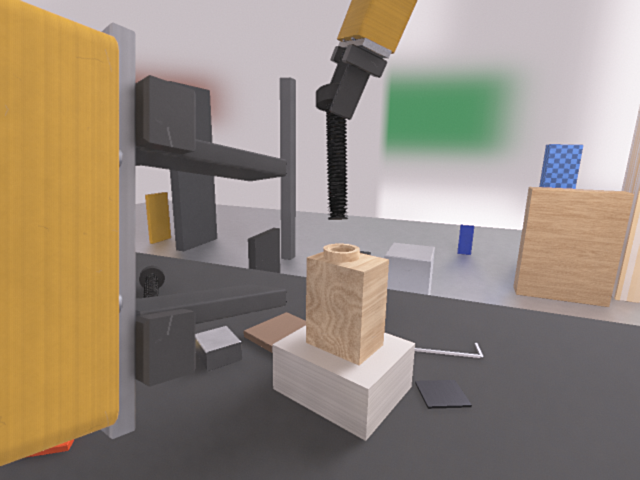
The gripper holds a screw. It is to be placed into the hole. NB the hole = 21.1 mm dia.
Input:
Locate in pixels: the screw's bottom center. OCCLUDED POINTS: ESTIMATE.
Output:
(337, 219)
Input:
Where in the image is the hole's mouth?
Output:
(341, 248)
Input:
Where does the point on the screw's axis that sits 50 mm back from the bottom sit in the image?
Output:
(337, 165)
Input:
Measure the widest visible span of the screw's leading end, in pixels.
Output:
19 px
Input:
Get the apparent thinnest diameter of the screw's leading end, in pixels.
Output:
1 px
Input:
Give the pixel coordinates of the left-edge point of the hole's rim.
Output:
(330, 247)
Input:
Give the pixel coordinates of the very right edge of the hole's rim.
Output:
(353, 248)
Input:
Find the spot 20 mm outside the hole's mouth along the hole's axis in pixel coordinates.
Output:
(342, 226)
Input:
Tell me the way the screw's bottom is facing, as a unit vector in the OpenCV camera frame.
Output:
[0.02, 1.00, 0.00]
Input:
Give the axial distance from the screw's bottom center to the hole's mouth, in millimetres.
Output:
24.4 mm
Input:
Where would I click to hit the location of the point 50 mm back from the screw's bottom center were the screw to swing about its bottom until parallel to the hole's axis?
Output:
(339, 164)
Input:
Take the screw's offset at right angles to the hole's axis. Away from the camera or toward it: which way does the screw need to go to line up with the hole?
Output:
toward
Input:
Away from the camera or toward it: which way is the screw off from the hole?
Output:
away
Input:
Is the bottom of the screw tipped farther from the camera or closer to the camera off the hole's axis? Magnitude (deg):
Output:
Closer, 13.4 degrees
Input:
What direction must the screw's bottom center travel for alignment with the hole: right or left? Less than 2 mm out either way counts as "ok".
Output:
Right
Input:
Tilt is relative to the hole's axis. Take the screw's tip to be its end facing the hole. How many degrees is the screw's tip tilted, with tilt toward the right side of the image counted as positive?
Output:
2.7°
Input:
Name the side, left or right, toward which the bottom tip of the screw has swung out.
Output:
right
